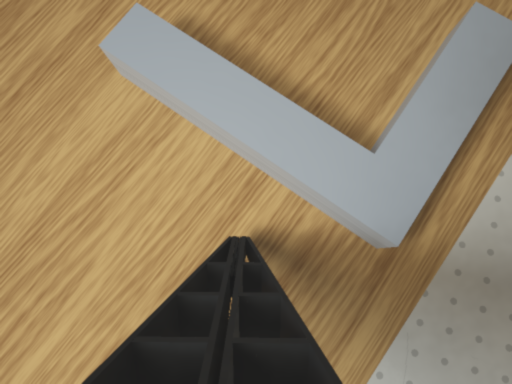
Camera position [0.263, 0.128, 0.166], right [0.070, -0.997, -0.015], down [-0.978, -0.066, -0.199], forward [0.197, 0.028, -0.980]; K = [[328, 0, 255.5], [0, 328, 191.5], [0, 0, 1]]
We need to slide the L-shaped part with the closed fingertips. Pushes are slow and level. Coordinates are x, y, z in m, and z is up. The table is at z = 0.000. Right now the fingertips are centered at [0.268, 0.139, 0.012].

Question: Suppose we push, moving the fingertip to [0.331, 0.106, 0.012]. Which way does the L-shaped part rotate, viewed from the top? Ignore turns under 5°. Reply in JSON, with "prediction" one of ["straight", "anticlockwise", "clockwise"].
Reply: {"prediction": "straight"}

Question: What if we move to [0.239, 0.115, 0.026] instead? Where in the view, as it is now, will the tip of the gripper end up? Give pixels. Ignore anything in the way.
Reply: [290, 319]

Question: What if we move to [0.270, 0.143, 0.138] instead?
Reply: [104, 165]

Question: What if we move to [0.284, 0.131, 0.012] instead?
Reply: [259, 212]

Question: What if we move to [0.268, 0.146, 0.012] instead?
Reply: [223, 243]
